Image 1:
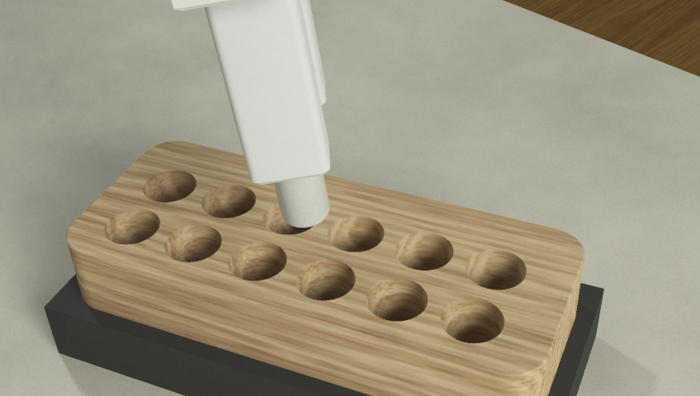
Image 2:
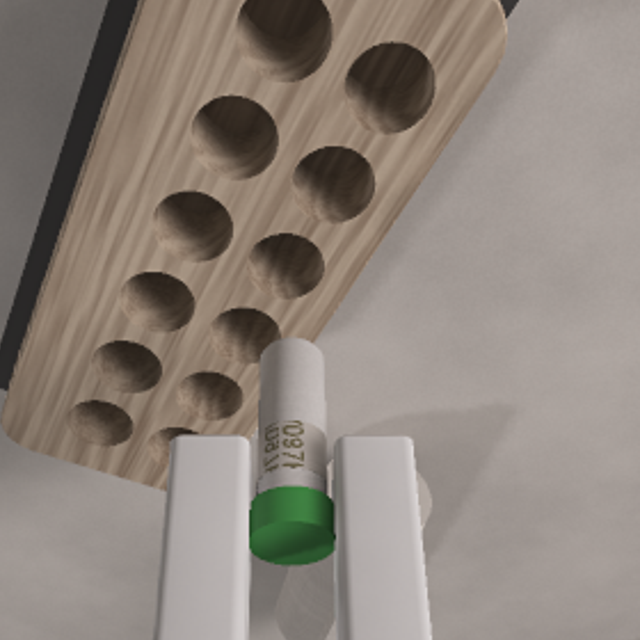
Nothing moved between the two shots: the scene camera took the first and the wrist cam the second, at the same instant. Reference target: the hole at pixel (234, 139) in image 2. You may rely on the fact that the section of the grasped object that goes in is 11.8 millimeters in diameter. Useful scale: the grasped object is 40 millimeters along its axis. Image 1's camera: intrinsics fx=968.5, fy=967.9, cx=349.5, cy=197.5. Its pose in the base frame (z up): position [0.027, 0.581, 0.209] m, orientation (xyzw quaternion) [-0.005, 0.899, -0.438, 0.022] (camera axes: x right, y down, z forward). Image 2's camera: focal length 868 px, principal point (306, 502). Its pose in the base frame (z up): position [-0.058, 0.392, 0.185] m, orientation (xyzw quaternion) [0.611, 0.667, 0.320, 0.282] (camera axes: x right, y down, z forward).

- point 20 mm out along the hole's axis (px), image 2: (229, 202)
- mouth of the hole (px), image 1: (424, 250)
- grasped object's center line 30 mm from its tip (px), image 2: (292, 493)
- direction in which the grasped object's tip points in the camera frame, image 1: [0.15, 0.78, 0.61]
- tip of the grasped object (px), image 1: (306, 213)
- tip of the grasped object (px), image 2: (291, 357)
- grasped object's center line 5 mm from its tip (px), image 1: (302, 197)
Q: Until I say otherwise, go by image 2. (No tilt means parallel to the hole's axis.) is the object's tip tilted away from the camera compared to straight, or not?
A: no
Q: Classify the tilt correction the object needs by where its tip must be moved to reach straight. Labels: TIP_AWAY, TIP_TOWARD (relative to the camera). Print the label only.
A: TIP_AWAY
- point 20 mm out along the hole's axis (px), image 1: (425, 190)
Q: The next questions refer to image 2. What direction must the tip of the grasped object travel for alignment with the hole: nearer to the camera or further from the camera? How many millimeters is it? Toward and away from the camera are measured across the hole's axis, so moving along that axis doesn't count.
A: nearer, 29.2 mm
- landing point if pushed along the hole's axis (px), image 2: (291, 281)
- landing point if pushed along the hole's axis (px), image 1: (312, 283)
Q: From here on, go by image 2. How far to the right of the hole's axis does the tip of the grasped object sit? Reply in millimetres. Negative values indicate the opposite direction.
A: +11.3
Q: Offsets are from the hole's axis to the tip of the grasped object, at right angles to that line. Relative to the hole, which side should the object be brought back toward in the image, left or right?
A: Left
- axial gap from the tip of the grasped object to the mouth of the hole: 22.9 mm
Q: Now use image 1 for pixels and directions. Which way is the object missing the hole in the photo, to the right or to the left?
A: It's missing it to the left.
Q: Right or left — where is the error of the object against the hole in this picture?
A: Left
